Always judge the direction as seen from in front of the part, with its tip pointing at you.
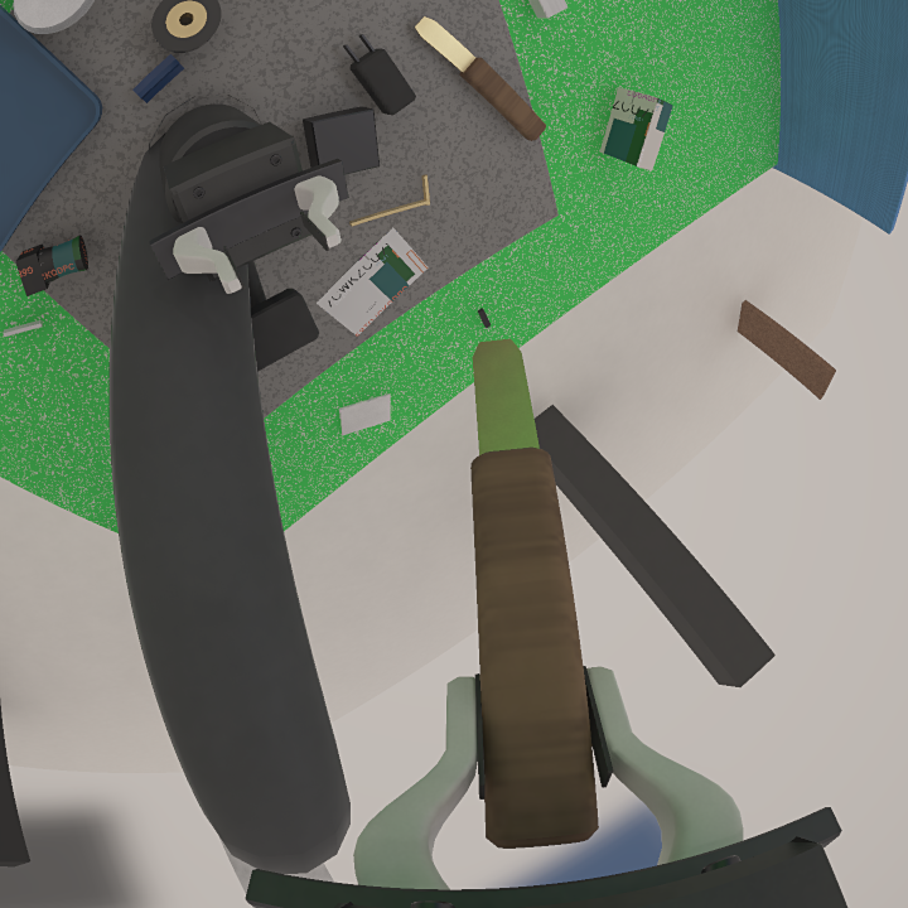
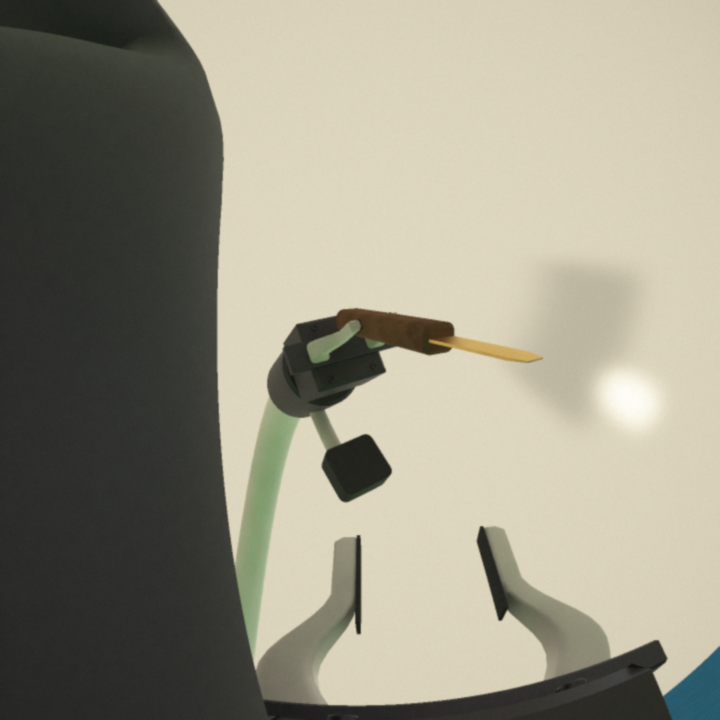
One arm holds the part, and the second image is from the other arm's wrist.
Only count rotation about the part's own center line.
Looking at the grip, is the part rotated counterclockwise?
No
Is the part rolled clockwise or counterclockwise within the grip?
Clockwise
